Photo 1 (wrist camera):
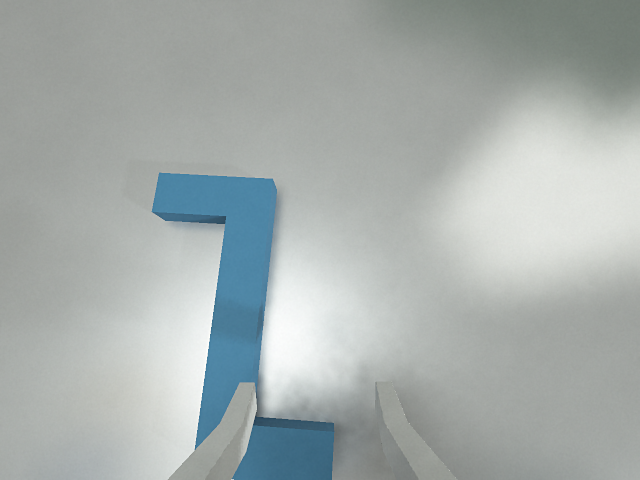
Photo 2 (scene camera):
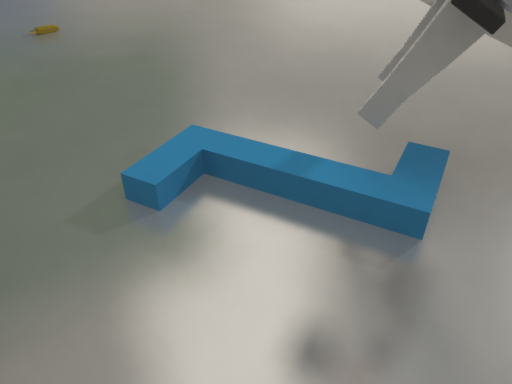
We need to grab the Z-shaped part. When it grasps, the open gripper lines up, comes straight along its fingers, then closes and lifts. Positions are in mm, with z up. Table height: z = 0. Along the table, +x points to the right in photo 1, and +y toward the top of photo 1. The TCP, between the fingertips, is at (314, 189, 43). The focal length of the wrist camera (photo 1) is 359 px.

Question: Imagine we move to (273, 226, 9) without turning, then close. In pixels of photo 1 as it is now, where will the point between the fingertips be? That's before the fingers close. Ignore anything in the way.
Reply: (239, 307)

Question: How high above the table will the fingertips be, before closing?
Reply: 9 mm

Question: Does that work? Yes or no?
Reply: Yes

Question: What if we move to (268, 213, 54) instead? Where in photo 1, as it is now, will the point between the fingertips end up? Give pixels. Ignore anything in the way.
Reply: (199, 335)

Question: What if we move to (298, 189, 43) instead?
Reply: (276, 394)

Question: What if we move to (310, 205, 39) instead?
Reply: (307, 352)
